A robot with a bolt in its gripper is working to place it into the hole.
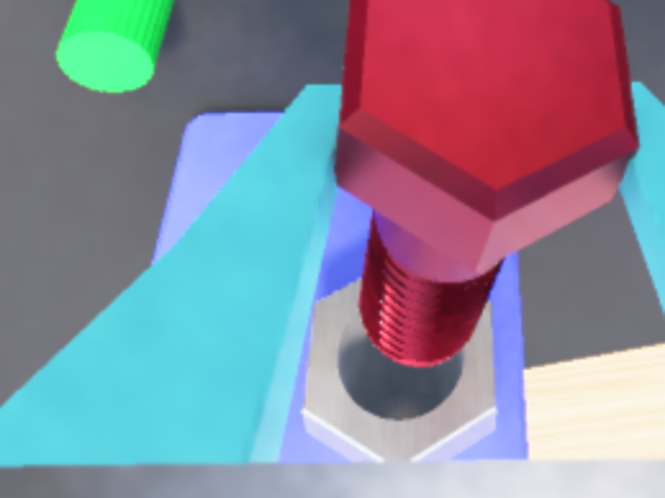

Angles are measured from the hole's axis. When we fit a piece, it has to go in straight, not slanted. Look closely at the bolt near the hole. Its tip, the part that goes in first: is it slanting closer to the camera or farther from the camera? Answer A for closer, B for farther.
B
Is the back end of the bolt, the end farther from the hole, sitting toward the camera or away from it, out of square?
Toward the camera
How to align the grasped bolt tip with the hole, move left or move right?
left
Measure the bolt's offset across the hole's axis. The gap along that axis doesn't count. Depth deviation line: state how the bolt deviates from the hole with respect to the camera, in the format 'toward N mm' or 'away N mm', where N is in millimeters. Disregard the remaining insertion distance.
away 1.7 mm
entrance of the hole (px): (401, 352)
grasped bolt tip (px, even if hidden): (418, 304)
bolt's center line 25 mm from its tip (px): (438, 238)
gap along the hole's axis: 12.6 mm
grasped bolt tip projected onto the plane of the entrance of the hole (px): (420, 340)
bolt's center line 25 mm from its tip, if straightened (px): (415, 218)
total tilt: 10°
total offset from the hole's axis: 3.8 mm
